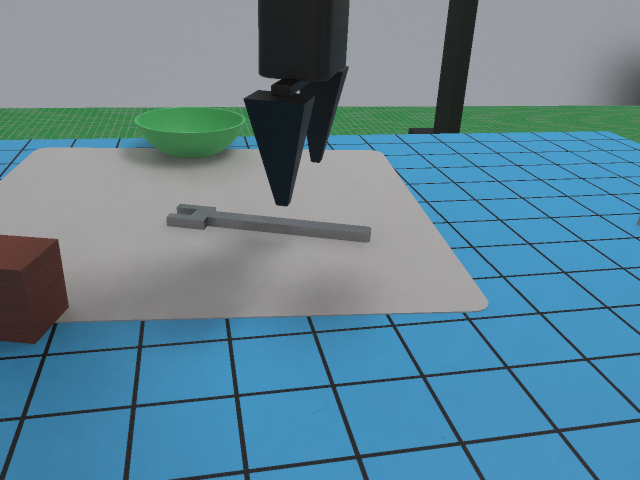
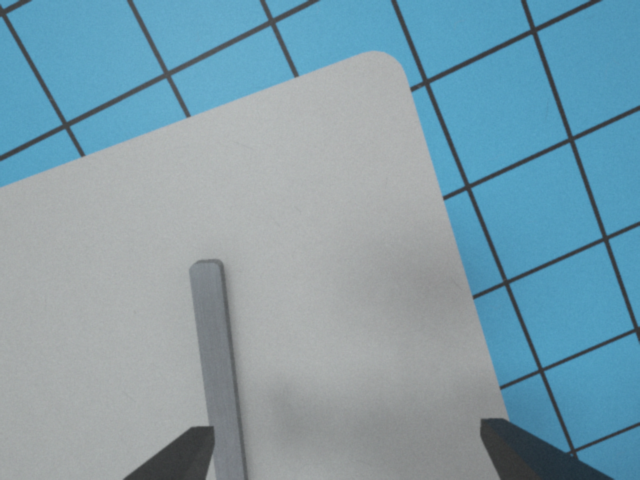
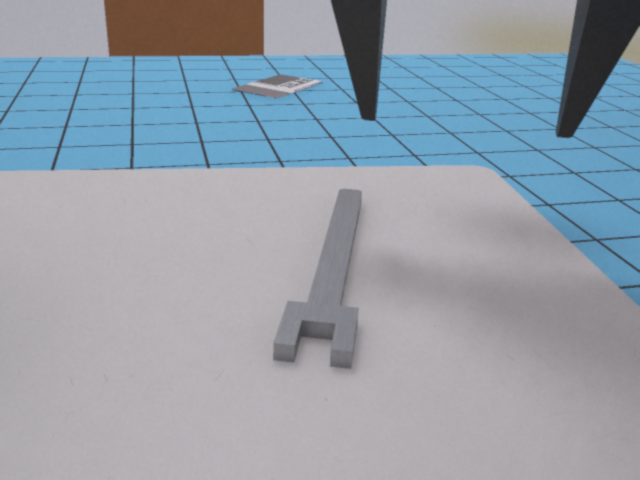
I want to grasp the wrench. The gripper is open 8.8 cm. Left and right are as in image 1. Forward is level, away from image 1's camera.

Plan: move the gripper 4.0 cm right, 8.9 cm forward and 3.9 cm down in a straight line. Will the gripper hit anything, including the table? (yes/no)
no
